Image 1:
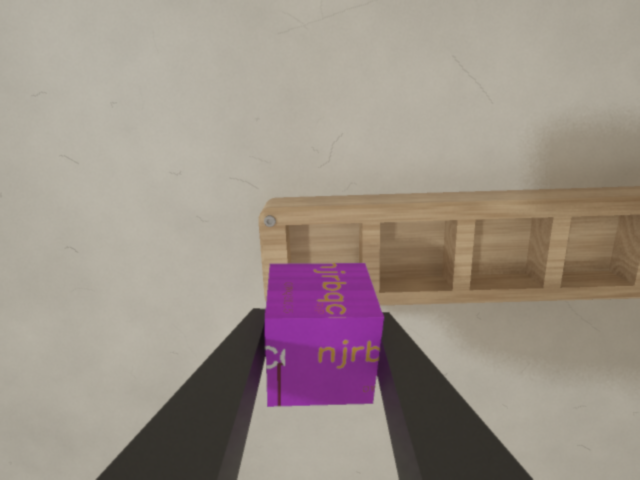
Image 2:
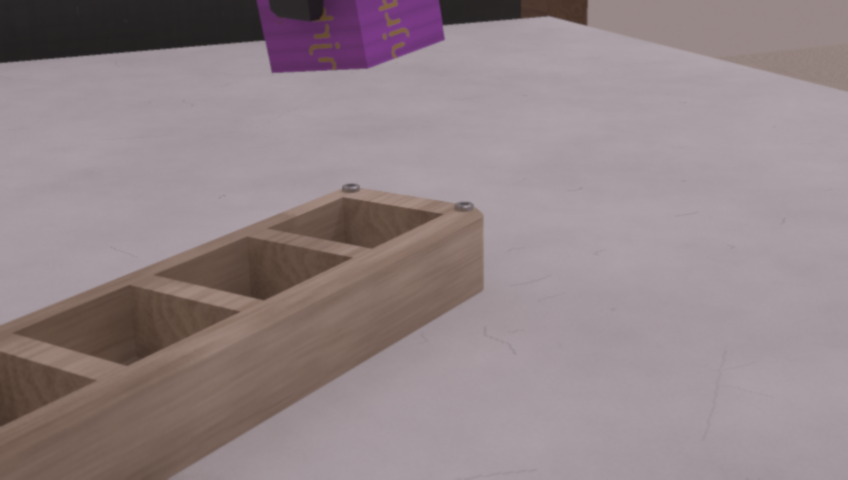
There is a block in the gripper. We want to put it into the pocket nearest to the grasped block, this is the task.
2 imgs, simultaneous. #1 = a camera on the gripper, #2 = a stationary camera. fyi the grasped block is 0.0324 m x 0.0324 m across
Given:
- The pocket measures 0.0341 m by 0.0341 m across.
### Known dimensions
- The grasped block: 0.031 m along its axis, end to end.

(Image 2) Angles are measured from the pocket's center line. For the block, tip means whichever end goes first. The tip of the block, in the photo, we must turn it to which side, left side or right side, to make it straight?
left

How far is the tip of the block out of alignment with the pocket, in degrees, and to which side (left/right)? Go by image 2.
8 degrees, right

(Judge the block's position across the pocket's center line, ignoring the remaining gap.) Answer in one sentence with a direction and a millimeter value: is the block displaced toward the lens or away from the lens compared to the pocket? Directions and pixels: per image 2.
It is displaced 2.5 mm away from the lens.

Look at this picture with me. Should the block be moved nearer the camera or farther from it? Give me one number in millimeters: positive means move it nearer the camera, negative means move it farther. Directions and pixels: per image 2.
+2.5 mm

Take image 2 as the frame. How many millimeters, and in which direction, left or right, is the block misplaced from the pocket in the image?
2.2 mm, right

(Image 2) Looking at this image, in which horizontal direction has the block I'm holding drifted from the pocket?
To the right.
